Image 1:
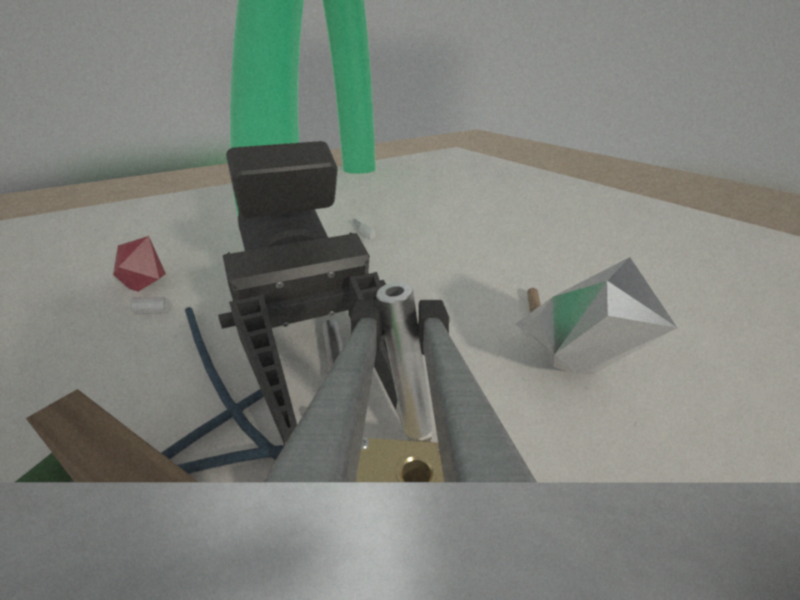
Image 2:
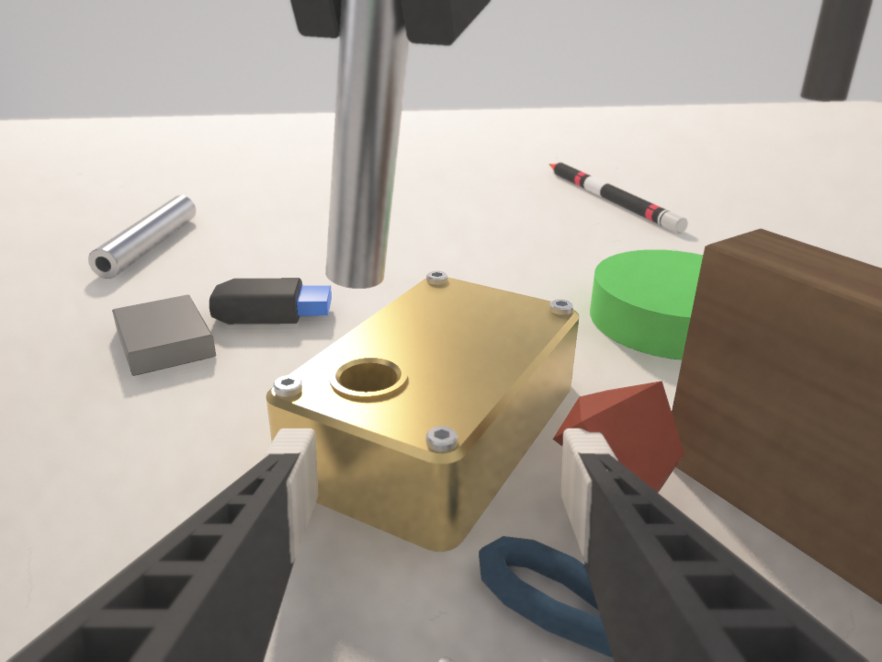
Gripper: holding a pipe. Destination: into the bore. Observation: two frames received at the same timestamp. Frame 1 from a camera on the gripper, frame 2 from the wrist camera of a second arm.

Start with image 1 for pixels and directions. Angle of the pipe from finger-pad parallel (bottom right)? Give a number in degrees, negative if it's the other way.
8

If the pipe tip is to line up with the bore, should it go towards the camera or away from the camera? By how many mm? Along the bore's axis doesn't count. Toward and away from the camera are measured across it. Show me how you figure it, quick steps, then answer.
Image 1: bottom at (417, 426), bore at (416, 471)
Image 2: bottom at (354, 274), bore at (368, 374)
Let g be the gap along the axis, d the offset away from image 1's camera, and s the offset to the right in image 1
s ≈ -0.1 mm
In image 1 it looks 18.2 mm out along the axis: 0.55 g + 0.83 d = 18.2
In image 2 it looks 21.8 mm out along the axis: 0.85 g - 0.43 d + 0.3 s = 21.8
Solving: g = 27.5 mm, d = 3.7 mm
=> towards, 3.7 mm

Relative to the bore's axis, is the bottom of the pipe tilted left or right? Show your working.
Bottom at (417, 426)
50 mm back along its center line: (402, 337)
If it were straight, that would be at (420, 336)
The difference has a component of 18.3 px left
At about 2.71 px/mm, that's 18.3 / 2.71 = 6.8 mm
Its rear end leans asin(6.8 / 50) = 8° that way, so its bottom points right
=> right

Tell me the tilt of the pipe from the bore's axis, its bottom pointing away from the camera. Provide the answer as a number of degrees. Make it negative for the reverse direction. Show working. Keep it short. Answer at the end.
If it were straight, the pipe would be seen about 39° from end-on
It's seen about 39° from end-on
Its rear end leans 39 - 39 = 0°
=> 0
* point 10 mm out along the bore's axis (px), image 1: (416, 458)
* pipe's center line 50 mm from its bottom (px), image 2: (375, 31)
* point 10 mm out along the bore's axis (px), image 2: (366, 337)
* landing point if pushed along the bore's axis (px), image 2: (360, 381)
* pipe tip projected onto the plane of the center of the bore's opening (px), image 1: (416, 464)

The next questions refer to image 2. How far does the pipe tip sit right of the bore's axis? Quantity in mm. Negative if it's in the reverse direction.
-2.0

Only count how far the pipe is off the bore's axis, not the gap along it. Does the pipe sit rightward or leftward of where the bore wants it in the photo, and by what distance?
Leftward, 2.0 mm

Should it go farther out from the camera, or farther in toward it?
Farther out from the camera, 3.0 mm.

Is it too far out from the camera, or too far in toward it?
Too far in toward the camera, 3.0 mm.
